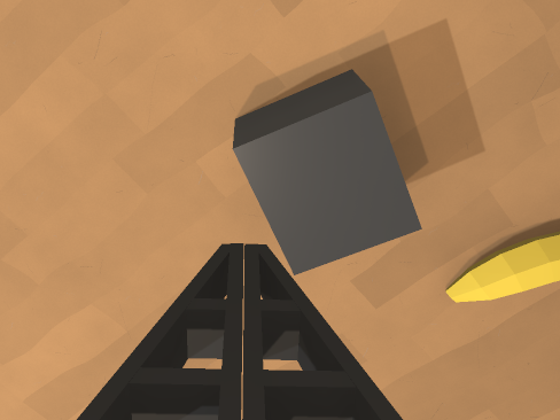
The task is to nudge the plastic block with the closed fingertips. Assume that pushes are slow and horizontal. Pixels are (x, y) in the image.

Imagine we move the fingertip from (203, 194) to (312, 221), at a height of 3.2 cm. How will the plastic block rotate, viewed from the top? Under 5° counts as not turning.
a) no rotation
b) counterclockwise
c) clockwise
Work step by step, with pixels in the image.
In the image, it goes mostly right.
The center of mass is at (323, 170). Projected to the push's height, it's at (326, 180).
The push's line passes below the center of mass.
Pushing right, below the center of mass, turns it counterclockwise.
Answer: b
